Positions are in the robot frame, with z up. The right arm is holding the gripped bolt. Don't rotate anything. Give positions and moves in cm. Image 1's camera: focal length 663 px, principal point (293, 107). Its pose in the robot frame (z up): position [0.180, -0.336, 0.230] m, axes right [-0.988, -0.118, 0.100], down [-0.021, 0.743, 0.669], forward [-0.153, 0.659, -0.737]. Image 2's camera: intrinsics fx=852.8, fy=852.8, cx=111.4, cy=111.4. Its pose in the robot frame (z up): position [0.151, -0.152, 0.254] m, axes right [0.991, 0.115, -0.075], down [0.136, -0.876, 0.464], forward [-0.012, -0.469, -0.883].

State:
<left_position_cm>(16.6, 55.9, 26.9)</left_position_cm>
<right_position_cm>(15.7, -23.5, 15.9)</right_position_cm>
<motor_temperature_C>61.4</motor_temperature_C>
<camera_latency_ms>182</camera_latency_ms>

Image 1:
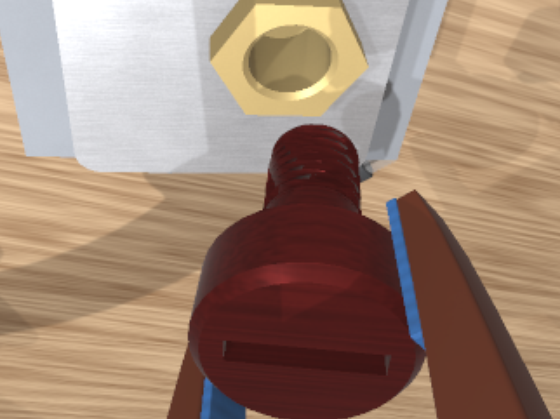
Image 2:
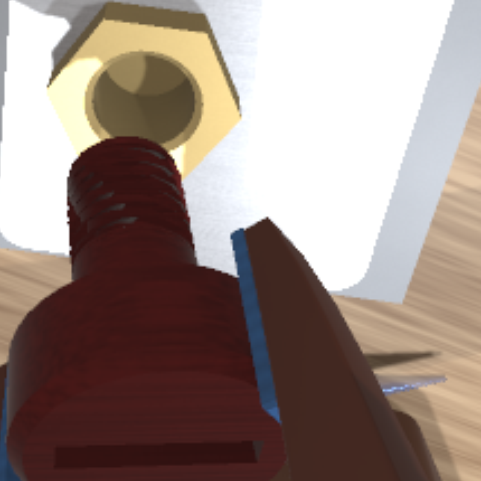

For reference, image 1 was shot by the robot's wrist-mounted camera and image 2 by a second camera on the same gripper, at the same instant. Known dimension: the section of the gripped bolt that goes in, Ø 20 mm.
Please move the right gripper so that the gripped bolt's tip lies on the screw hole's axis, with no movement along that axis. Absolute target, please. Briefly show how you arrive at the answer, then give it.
Now at (15.7, -23.5, 15.9)
Move by (0.2, -0.2, 0.0)
x: 15.7 + 0.2 = 15.9
y: -23.5 - 0.2 = -23.7
z: 15.9 + 0.0 = 15.9
Answer: (15.9, -23.7, 15.9)

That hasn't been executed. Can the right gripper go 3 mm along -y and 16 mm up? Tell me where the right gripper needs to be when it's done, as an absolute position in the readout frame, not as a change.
(15.7, -23.8, 17.5)

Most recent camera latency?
182 ms
